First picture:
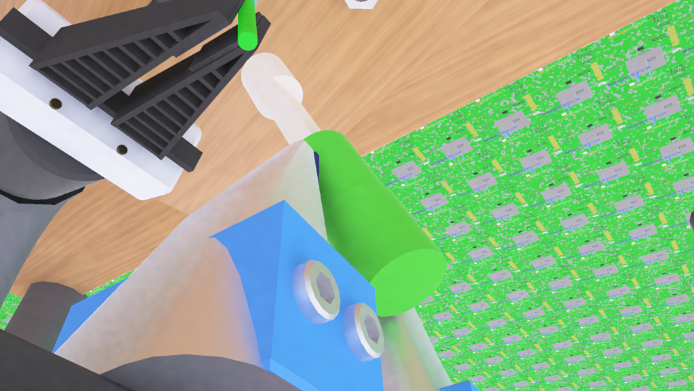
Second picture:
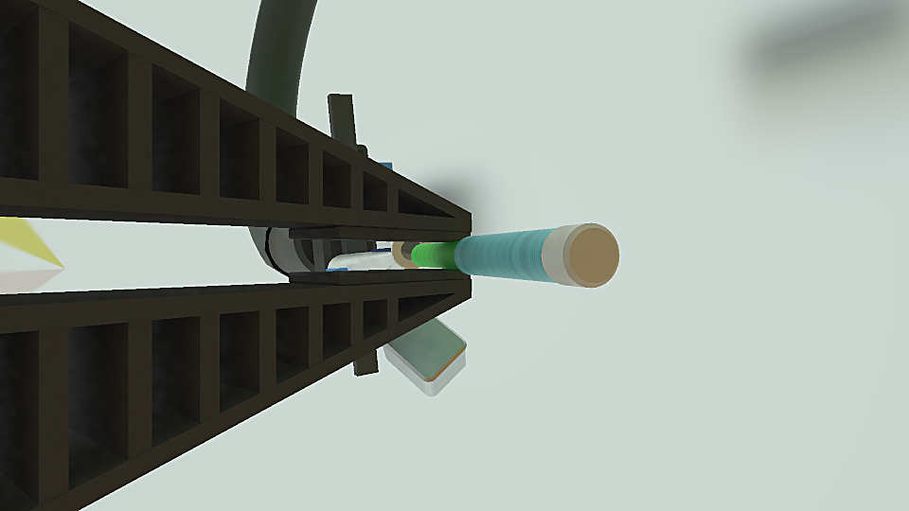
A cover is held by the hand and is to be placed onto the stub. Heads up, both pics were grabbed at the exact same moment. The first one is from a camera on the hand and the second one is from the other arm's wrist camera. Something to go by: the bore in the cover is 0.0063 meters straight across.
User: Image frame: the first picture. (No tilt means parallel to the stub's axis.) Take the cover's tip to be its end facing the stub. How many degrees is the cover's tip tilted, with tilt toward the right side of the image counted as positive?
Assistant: -14.3°
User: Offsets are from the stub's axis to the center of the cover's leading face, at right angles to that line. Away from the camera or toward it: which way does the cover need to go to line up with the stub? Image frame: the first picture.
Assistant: away
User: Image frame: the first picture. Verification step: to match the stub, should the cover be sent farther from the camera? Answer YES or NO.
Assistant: YES
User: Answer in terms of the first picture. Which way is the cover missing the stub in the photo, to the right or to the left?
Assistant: It's missing it to the right.
